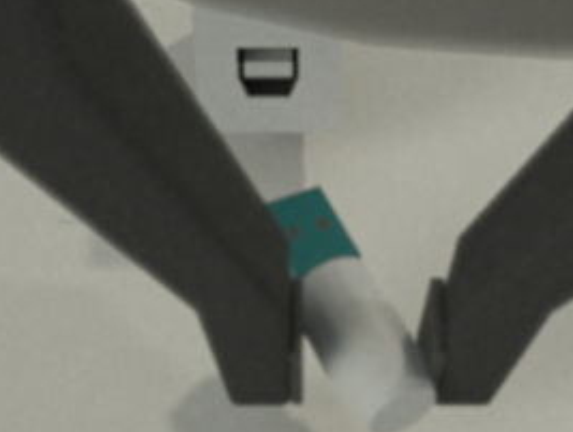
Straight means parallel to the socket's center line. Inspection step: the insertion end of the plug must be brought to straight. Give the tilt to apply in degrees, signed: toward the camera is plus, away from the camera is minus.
-7°
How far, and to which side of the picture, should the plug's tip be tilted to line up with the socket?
25° to the right
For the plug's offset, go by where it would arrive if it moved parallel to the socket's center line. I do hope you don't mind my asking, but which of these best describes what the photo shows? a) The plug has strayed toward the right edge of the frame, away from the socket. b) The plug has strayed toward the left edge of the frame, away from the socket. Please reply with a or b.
a
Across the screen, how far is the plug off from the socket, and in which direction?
3 mm to the right
